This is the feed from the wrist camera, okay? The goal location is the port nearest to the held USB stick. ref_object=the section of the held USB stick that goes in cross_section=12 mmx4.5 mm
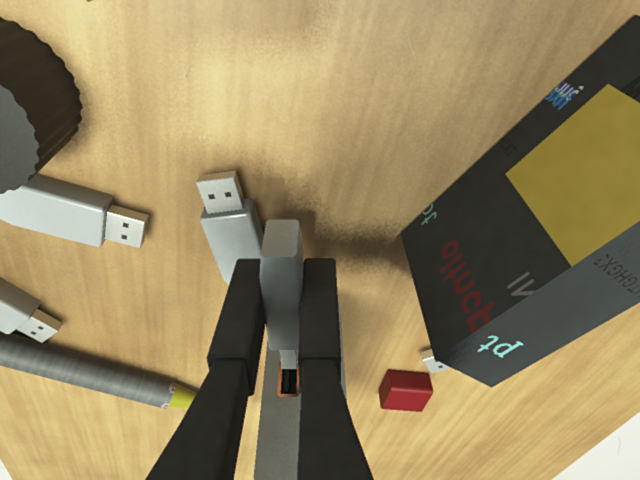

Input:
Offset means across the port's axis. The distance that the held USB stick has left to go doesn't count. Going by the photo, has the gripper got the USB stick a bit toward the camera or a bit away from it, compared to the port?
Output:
A bit toward the camera, 0.8 mm.
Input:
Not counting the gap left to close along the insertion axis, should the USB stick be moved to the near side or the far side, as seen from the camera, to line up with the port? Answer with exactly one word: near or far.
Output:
far
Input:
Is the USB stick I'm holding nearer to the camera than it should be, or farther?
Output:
It's nearer than it should be.
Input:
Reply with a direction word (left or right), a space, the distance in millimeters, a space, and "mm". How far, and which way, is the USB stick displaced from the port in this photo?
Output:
right 1.0 mm
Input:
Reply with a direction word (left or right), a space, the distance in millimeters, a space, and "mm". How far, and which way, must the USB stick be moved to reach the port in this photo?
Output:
left 1.0 mm
